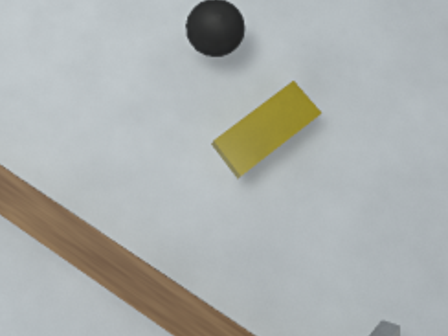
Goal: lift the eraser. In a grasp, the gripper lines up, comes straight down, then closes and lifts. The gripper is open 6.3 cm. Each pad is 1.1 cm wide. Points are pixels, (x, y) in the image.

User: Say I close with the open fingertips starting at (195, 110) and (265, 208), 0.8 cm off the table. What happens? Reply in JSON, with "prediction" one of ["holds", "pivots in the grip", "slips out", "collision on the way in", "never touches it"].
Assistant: {"prediction": "holds"}
